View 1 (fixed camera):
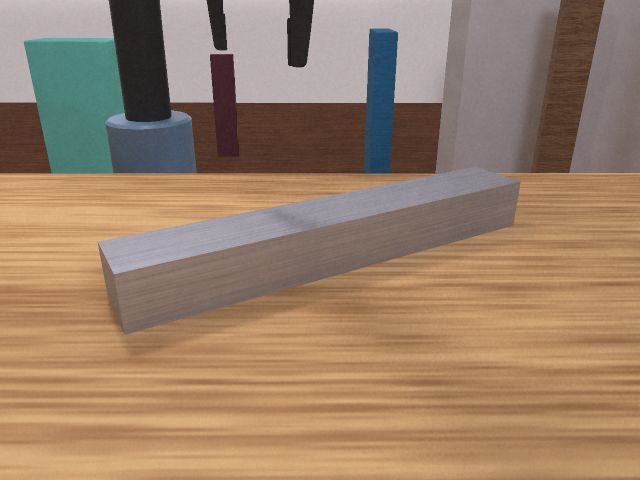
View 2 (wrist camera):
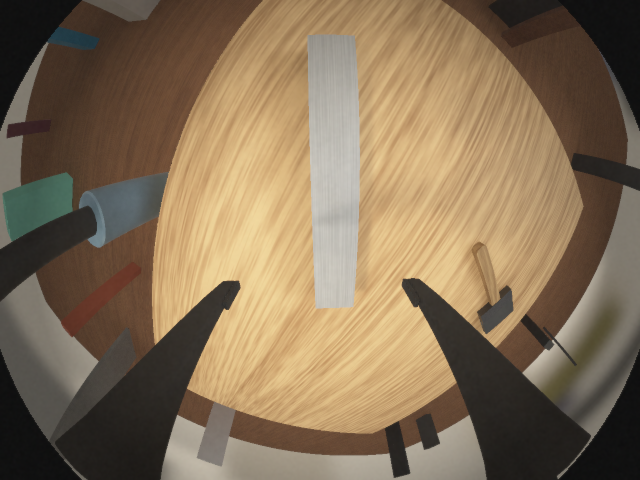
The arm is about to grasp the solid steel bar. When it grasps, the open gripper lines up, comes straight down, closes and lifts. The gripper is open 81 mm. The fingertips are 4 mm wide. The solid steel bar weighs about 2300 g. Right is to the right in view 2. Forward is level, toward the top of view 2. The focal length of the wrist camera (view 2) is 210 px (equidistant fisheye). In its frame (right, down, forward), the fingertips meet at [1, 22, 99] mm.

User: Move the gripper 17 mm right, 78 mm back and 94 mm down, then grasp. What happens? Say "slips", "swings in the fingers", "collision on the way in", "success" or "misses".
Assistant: swings in the fingers

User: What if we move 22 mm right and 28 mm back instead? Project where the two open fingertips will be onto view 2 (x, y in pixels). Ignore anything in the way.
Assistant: [286, 326] and [424, 318]
